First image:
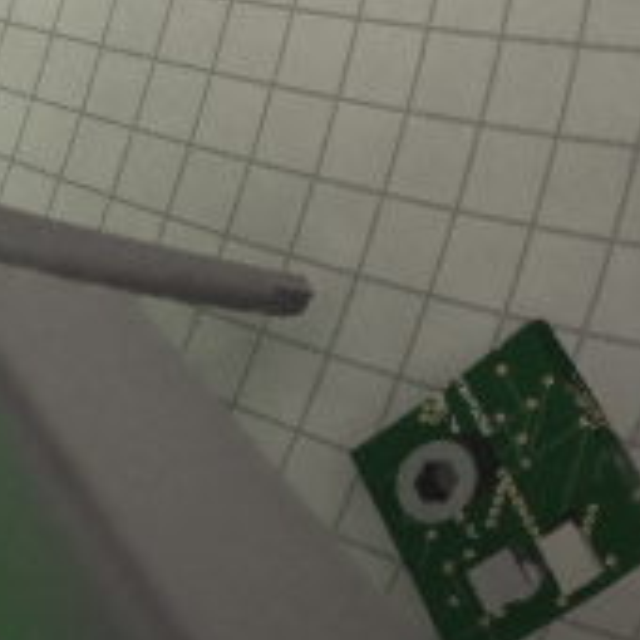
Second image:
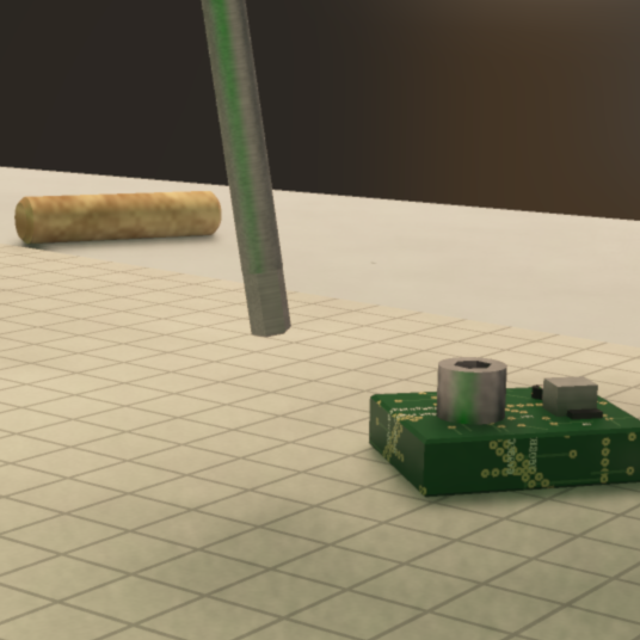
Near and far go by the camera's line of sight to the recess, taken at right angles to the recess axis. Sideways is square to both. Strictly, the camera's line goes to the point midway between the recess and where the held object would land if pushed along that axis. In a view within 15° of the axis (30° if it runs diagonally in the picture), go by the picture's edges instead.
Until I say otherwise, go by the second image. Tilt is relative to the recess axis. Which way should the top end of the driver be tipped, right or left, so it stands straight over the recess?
It should be tipped right.
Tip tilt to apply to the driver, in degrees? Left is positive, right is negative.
+9°
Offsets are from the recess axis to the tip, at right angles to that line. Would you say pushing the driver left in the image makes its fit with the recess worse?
Yes
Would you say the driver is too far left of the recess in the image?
Yes
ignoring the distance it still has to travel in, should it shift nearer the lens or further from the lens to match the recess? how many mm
further from the lens, 11.1 mm
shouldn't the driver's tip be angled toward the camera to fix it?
yes
